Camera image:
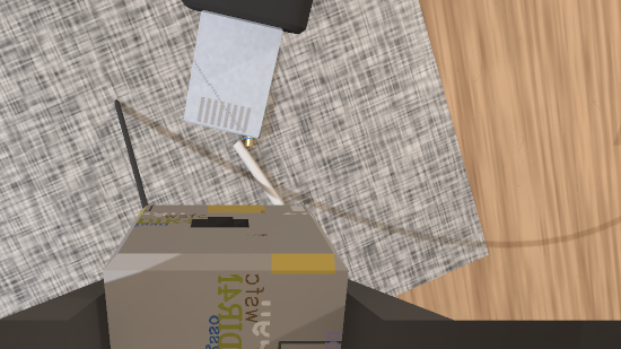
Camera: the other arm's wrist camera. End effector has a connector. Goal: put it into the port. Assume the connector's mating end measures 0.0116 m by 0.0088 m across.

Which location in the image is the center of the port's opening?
x=220, y=223
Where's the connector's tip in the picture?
x=222, y=127
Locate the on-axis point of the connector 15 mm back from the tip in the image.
x=243, y=20
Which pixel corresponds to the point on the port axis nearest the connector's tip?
x=219, y=117
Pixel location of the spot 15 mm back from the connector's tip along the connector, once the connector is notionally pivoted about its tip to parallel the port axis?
x=222, y=18
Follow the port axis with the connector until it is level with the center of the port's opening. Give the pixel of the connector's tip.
x=223, y=257
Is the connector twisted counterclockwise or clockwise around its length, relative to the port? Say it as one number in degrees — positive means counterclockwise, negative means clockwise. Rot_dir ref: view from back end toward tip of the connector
-5
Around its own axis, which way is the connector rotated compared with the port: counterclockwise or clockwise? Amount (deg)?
Clockwise, 5°
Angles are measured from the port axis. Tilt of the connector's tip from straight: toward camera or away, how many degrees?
Away, 3°
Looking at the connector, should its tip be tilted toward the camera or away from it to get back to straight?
toward
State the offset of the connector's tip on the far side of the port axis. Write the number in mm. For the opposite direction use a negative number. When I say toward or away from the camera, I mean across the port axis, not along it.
-23
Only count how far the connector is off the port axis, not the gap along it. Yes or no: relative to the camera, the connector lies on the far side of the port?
No
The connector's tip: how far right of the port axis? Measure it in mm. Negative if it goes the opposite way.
1
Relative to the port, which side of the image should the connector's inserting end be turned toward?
Right
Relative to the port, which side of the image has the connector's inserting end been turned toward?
Left
